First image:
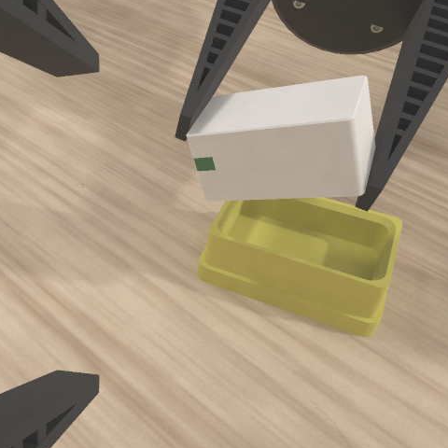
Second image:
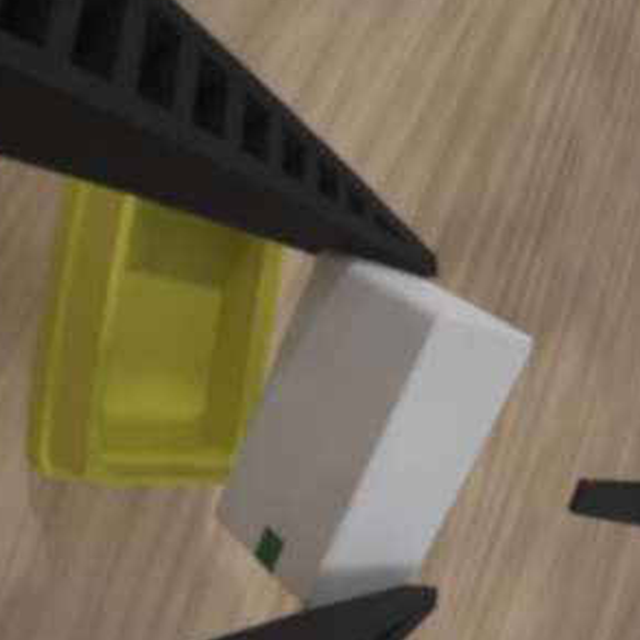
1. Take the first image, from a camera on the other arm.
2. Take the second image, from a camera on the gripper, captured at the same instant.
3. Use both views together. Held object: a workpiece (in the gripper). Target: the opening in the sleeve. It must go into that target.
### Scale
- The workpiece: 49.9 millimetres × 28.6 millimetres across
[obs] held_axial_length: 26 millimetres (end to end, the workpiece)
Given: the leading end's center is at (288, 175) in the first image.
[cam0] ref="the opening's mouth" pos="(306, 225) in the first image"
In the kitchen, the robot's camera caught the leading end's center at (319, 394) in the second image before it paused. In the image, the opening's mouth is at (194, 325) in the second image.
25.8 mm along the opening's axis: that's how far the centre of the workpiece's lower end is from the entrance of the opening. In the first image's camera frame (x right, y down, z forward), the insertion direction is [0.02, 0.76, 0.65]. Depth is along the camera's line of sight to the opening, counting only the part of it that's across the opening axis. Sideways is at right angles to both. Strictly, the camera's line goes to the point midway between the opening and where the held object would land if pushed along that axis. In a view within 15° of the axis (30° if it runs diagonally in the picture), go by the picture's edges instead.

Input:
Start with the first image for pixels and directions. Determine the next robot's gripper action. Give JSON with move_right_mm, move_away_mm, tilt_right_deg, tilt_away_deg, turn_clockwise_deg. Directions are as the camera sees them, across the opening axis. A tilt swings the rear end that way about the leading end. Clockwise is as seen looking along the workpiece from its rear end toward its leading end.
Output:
{"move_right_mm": 10.1, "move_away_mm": 9.0, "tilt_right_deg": 21, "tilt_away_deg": -1, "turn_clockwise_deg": 1}
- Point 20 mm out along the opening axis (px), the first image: (319, 181)
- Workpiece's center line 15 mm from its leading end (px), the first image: (279, 135)
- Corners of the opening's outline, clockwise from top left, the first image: (246, 182), (391, 221), (377, 279), (220, 229)
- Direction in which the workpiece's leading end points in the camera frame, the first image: [0.34, 0.81, 0.49]
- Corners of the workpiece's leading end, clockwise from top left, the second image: (321, 248), (423, 281), (320, 506), (212, 516)
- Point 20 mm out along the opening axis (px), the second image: (264, 331)
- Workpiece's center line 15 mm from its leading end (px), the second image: (377, 437)
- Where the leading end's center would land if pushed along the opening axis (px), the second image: (226, 379)
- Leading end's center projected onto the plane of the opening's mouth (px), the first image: (273, 233)
